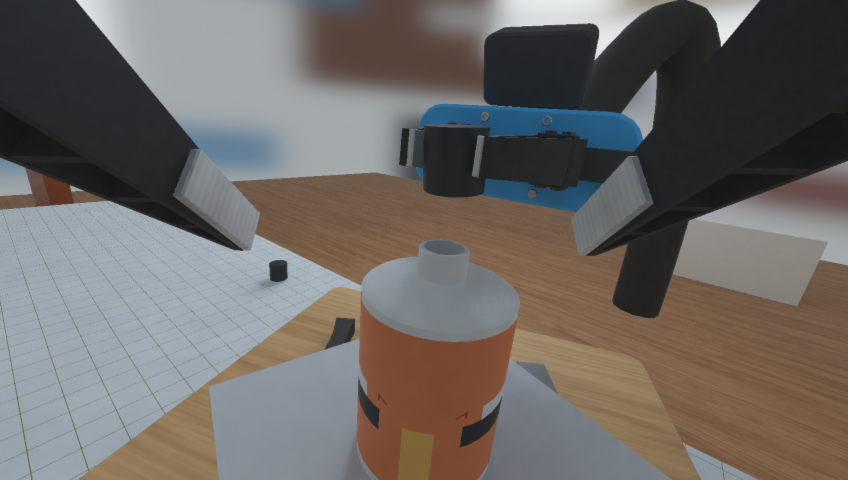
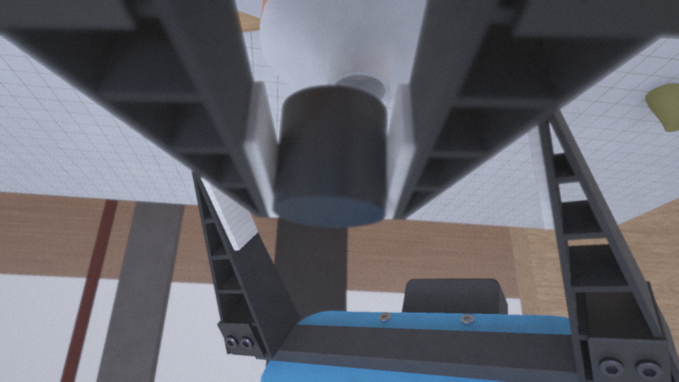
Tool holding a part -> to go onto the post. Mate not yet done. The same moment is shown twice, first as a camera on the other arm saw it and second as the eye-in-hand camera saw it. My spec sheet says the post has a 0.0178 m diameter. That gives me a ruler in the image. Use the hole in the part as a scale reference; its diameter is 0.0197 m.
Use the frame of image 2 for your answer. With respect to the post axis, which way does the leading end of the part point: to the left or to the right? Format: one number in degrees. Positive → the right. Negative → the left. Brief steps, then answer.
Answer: Leading end at (334, 112)
20 mm back along its center line: (329, 197)
If it were straight, that would be at (332, 194)
The difference has a component of 2.5 px to the left
At about 4.78 px/mm, that's 2.5 / 4.78 = 0.5 mm
Its back end leans asin(0.5 / 20) = 1° that way, so its leading end points to the right
Answer: 1

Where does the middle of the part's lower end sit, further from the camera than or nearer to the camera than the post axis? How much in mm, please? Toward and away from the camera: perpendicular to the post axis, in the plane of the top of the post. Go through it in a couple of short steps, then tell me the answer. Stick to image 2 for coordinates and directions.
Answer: Image 2: leading end at (334, 112), post at (358, 91)
Image 1: leading end at (453, 190), post at (444, 247)
Let g be the gap along the axis, d the offset away from image 2's camera, and s the offset to the right in image 2
s ≈ -5.9 mm
In image 2 it looks 4.6 mm out along the axis: 0.81 g + 0.59 d + 0.02 s = 4.6
In image 1 it looks 22.4 mm out along the axis: 0.94 g - 0.31 d - 0.13 s = 22.4
Solving: g = 17.7 mm, d = -16.2 mm
Answer: Nearer, 16.2 mm

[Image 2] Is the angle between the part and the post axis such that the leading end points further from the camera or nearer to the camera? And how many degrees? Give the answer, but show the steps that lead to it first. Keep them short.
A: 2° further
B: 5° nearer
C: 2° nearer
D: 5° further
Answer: If it were straight, the part would be seen about 56° from end-on
It's seen about 61° from end-on
Its back end leans 61 - 56 = 5° further from the camera, so its leading end points nearer to the camera
Answer: B
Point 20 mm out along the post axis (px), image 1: (450, 191)
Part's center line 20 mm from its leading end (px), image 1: (456, 136)
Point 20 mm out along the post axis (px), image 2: (358, 156)
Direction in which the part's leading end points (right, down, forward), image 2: [0.05, -0.95, 0.32]
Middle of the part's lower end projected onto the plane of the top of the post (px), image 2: (336, 50)
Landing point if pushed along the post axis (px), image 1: (448, 233)
